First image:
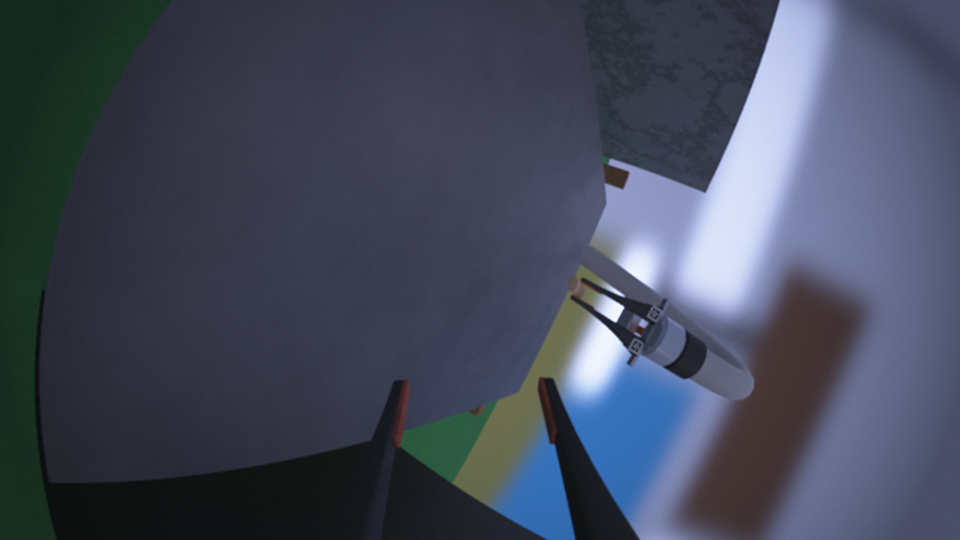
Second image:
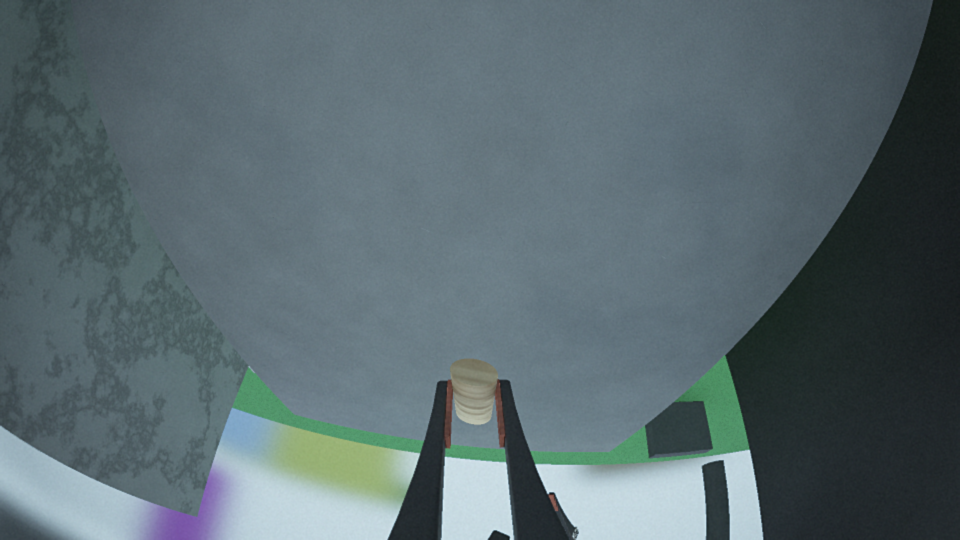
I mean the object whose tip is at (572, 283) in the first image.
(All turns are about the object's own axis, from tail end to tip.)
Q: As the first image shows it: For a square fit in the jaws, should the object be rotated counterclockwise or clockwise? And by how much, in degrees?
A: 13° clockwise

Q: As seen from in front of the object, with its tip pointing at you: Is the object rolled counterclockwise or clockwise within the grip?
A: counterclockwise

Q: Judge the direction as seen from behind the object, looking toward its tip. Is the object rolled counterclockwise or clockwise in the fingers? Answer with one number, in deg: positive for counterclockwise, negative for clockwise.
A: -13

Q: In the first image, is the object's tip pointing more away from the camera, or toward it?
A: toward
